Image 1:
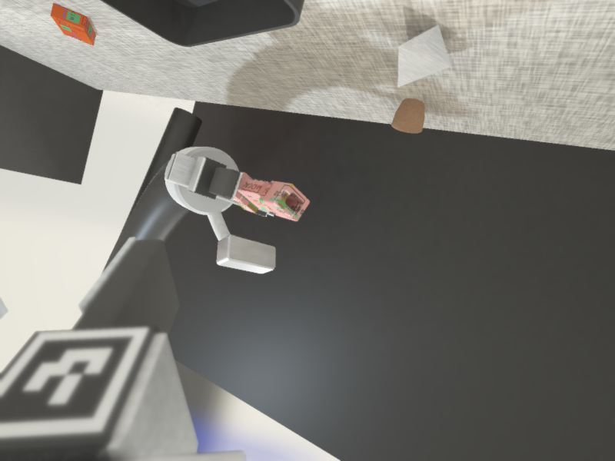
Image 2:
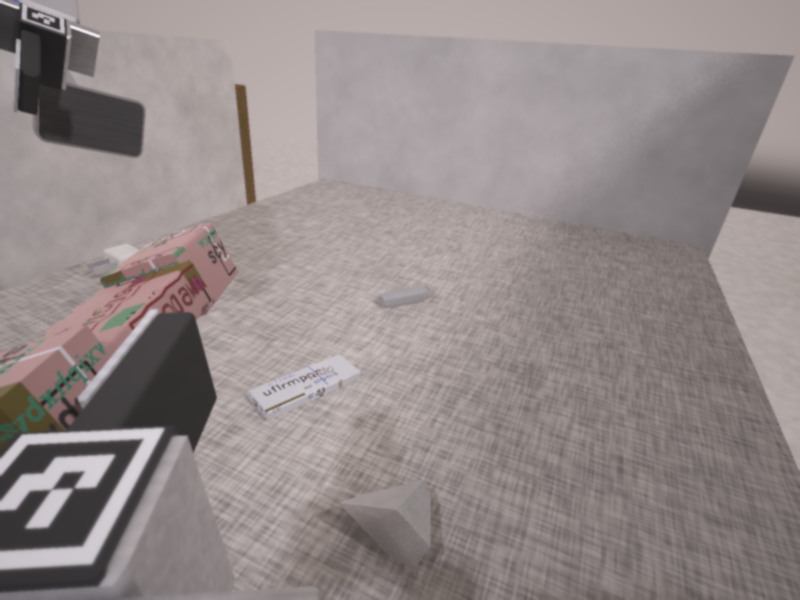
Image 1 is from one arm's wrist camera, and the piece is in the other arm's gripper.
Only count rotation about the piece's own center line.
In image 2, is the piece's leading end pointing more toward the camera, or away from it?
away

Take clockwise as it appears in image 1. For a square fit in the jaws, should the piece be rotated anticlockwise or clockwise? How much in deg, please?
anticlockwise, 18°

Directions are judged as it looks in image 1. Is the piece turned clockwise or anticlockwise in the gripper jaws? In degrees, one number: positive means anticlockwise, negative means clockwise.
-18

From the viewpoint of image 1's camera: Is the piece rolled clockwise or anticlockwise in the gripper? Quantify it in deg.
clockwise, 18°
